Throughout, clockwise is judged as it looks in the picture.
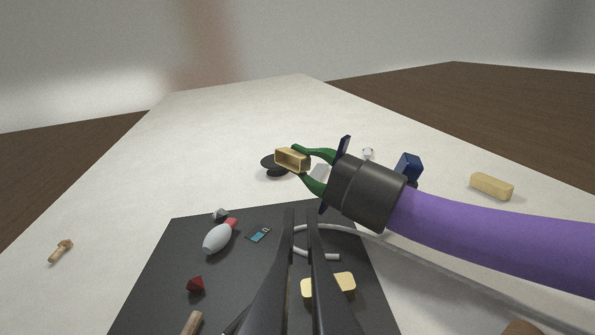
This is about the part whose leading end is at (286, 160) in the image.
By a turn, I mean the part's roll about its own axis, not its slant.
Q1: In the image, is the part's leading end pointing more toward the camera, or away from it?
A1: Toward

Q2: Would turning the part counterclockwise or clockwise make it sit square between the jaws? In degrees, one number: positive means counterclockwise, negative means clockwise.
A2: -13.3
